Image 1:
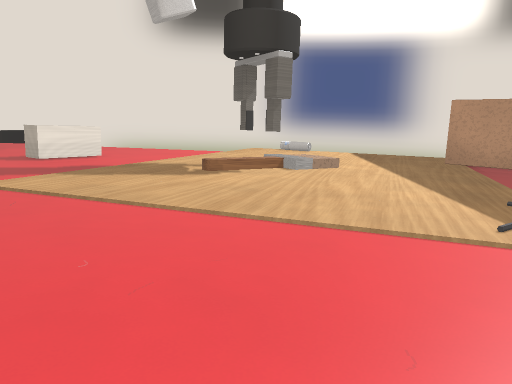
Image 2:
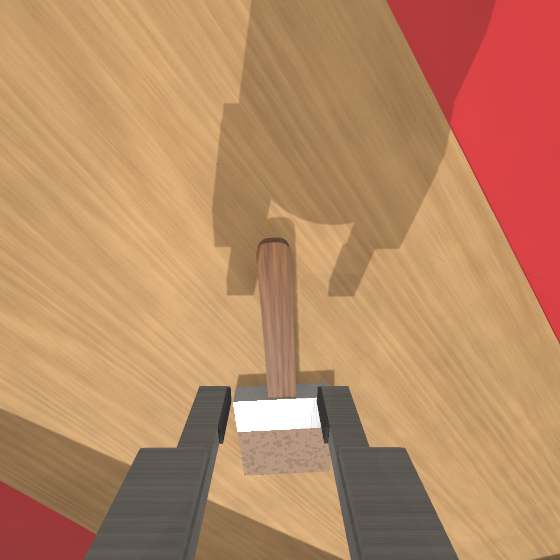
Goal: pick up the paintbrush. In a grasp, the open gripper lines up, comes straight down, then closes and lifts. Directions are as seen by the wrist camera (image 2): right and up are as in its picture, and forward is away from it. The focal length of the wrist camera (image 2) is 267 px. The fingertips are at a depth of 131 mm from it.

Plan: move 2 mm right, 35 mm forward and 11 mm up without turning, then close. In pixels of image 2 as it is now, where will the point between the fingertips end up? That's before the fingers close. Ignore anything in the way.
[279, 351]

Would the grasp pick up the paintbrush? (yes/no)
yes
